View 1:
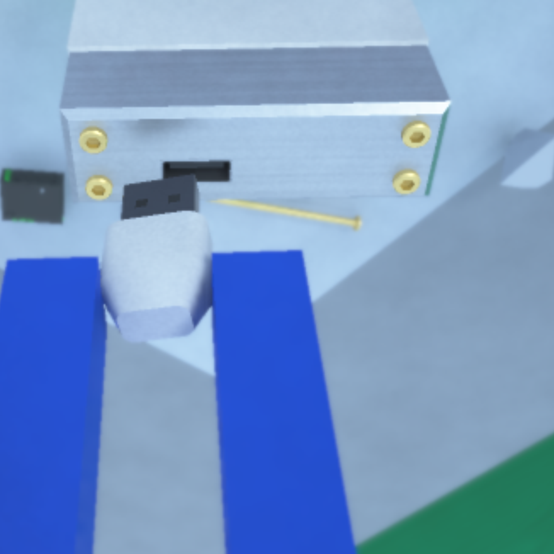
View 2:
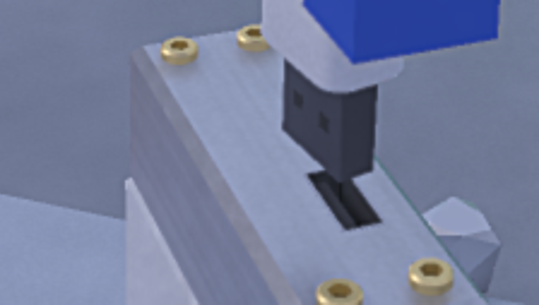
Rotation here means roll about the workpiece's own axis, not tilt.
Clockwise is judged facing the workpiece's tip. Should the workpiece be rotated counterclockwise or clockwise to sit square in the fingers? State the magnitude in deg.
Counterclockwise, 10°
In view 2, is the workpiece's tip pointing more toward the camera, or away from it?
Away
